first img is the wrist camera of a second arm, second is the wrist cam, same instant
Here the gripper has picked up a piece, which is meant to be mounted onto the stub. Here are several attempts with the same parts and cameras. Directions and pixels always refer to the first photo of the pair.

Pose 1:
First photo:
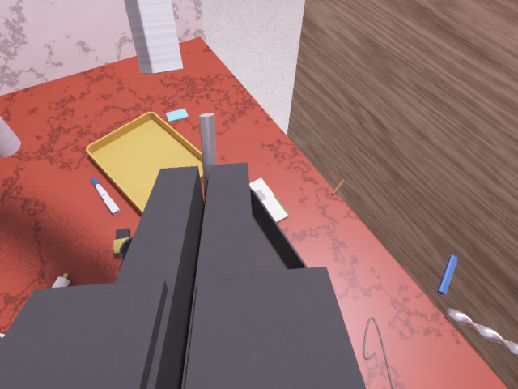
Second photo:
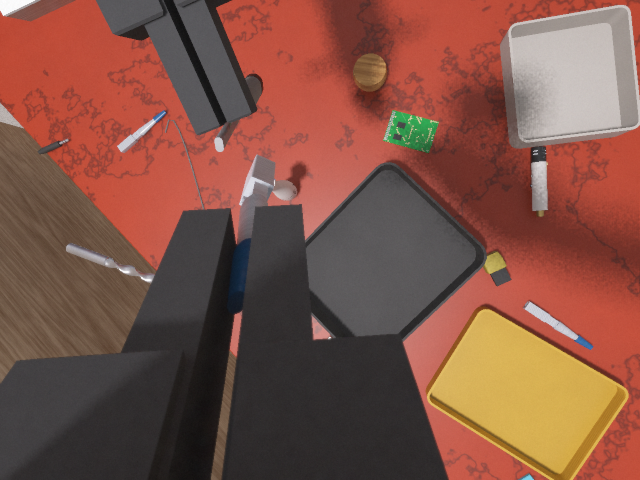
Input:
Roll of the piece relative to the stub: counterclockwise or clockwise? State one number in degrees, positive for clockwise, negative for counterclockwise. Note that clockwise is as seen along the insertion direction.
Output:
+27.5
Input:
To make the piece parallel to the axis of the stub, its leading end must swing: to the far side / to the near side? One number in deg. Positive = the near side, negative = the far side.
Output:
+3.0
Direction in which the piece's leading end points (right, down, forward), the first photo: [0.09, 0.89, 0.44]

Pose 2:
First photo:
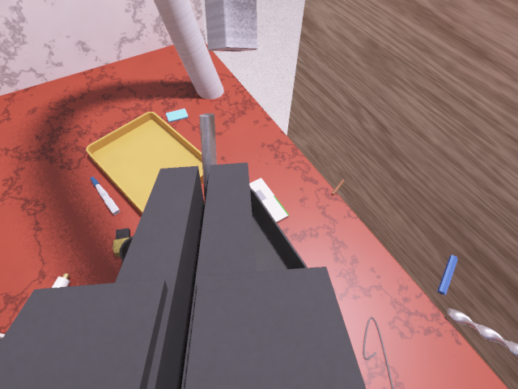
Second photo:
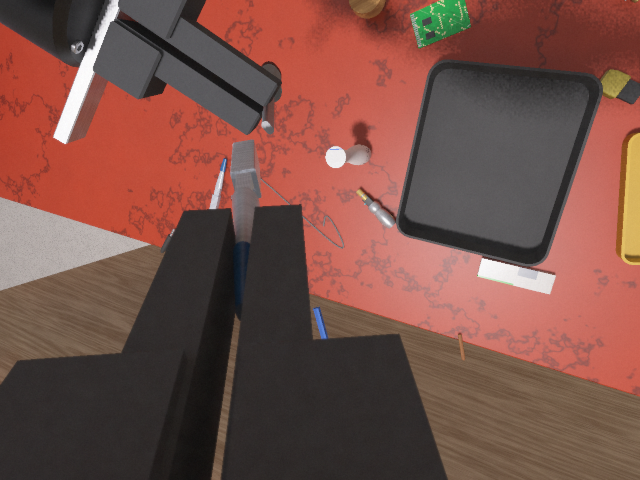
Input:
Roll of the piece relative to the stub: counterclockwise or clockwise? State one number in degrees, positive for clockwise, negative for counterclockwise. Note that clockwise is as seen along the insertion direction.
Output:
+29.7
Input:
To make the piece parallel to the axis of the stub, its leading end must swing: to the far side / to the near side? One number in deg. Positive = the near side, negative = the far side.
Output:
-3.0
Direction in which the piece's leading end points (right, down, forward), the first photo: [0.03, 0.94, 0.33]

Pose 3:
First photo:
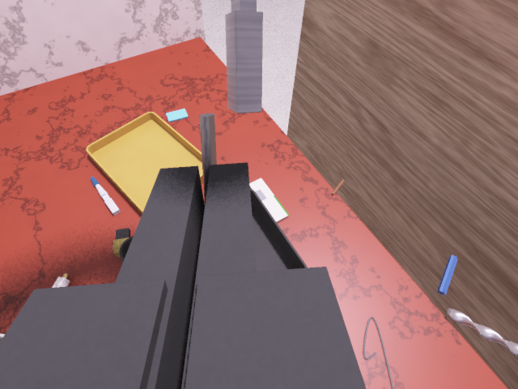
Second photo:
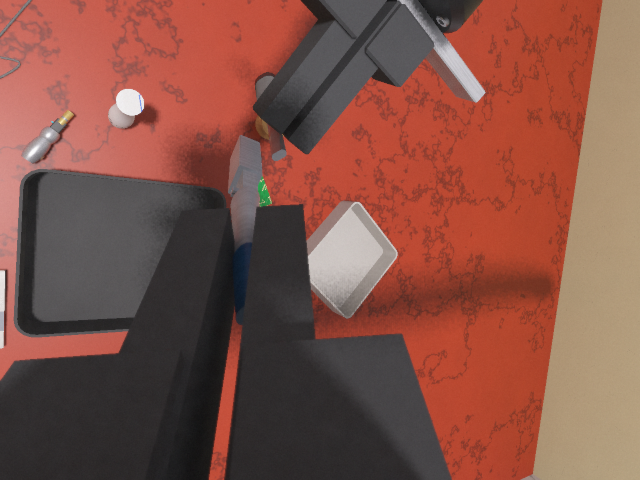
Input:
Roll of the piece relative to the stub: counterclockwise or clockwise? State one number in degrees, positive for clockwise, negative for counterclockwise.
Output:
-35.9
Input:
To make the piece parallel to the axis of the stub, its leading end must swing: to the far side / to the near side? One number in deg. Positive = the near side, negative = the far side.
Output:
0.0
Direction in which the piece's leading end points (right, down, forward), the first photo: [0.00, 0.93, 0.38]

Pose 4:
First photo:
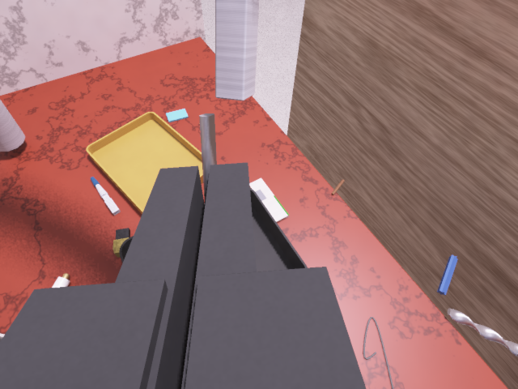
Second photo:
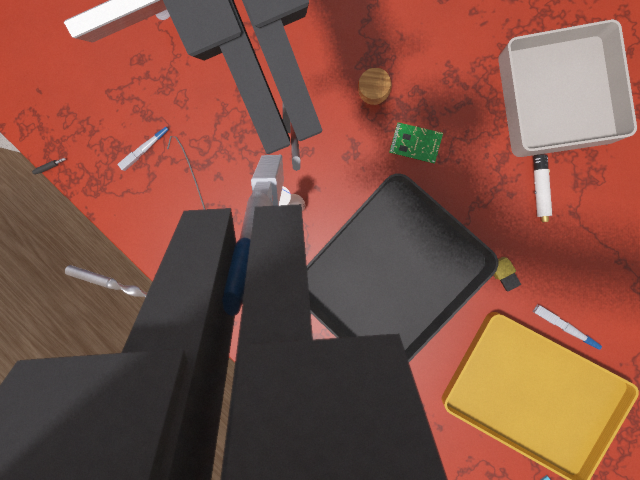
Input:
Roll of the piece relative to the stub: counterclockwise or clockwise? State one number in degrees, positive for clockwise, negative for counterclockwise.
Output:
-0.4
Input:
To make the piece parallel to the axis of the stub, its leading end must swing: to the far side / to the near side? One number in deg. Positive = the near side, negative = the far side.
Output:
+4.5
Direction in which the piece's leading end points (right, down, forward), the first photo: [-0.05, 0.89, 0.45]
